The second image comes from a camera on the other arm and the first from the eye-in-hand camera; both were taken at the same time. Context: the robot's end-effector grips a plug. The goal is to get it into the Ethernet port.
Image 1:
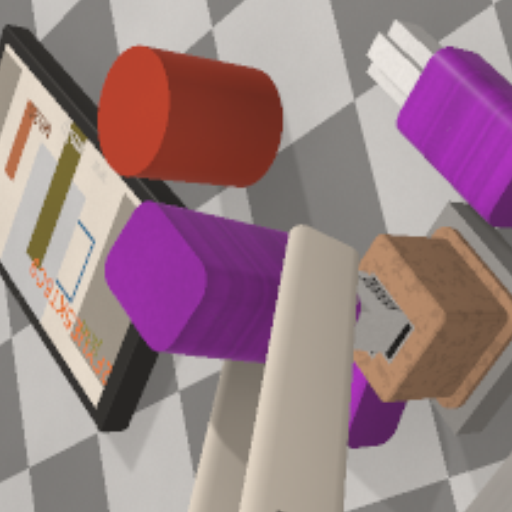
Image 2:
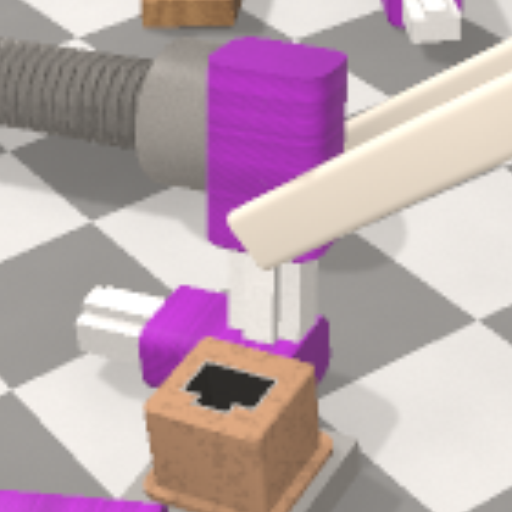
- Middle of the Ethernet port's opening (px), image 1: (381, 317)
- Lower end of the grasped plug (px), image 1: (376, 312)
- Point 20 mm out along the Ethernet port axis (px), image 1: (287, 318)
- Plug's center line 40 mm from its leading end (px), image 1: (176, 278)
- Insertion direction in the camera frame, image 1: [0.70, 0.06, 0.71]
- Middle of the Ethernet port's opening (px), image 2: (229, 385)
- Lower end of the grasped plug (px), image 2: (272, 326)
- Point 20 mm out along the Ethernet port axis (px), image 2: (217, 280)
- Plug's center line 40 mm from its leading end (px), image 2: (277, 81)
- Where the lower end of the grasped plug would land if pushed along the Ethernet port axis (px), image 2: (276, 370)
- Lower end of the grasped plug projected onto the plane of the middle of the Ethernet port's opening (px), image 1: (415, 312)

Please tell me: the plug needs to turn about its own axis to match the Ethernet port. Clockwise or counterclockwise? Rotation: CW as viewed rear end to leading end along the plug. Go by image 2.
Clockwise

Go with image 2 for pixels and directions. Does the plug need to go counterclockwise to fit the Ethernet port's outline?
No

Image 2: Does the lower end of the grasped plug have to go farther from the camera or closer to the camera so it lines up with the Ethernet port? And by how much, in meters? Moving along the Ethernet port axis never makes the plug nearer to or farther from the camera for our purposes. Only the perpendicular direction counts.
Closer, 0.002 m

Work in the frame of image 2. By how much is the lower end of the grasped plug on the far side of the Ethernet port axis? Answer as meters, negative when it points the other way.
0.002

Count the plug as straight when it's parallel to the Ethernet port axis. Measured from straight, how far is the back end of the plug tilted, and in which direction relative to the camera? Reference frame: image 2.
7°, away from the camera

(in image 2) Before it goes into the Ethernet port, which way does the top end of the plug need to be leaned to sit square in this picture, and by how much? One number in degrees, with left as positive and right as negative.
5°

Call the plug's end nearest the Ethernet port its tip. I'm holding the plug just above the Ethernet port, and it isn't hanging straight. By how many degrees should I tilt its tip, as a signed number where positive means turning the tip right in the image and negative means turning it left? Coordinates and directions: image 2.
5°

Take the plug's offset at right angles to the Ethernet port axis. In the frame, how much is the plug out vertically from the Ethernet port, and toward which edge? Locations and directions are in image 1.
1 mm, toward the top edge

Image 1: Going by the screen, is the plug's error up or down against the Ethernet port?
The error is up on the screen.
